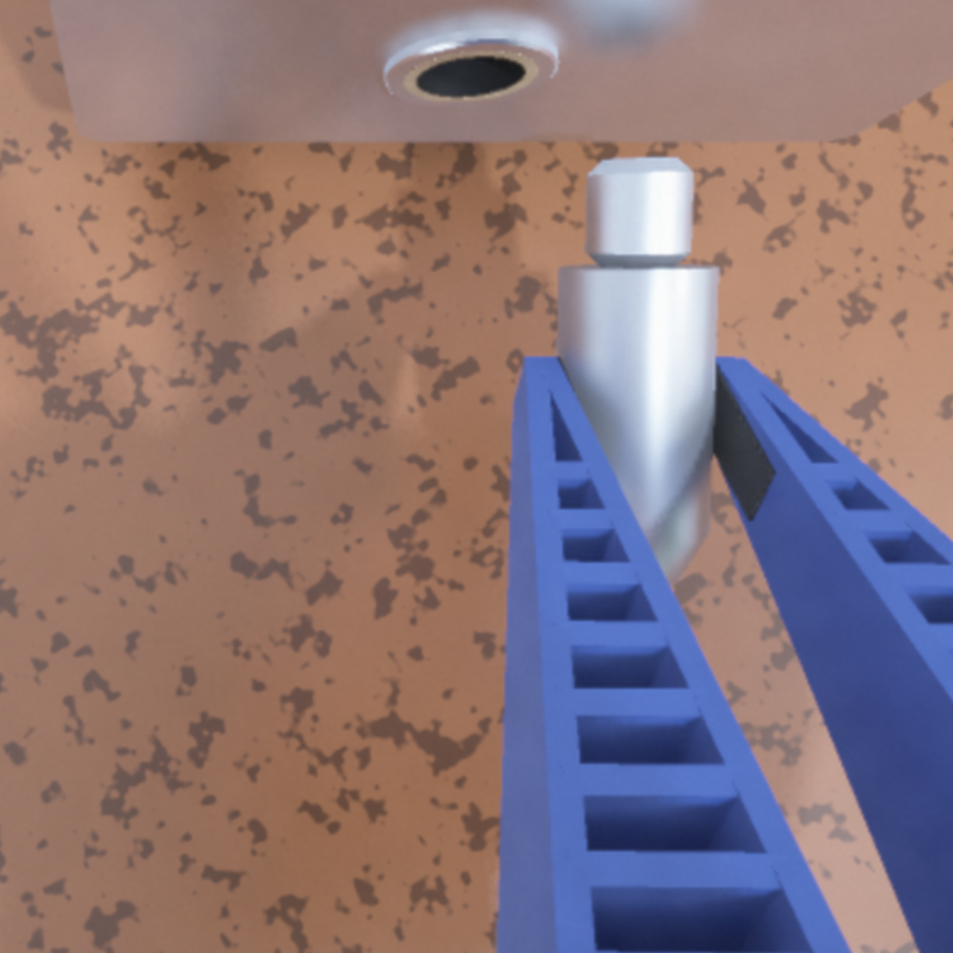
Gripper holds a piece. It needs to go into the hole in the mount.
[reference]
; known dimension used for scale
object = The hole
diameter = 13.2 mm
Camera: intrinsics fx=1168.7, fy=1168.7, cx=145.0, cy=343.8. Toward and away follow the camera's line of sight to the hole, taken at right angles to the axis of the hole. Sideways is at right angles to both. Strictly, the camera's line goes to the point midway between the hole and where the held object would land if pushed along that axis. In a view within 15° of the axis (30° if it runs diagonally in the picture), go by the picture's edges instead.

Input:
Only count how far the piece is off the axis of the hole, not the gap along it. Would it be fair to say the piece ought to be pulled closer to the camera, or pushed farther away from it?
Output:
pulled

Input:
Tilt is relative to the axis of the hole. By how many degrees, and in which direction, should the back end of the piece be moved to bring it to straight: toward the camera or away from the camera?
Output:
15°, toward the camera

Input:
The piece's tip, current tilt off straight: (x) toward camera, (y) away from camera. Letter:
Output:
x

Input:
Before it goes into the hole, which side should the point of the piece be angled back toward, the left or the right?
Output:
It should be angled back toward the left.

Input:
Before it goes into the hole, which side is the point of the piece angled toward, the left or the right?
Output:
It's angled toward the right.

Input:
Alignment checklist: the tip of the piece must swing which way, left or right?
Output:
left

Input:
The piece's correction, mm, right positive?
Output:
-19.7 mm

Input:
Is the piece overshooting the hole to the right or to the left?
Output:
right

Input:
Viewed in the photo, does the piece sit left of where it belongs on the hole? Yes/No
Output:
No
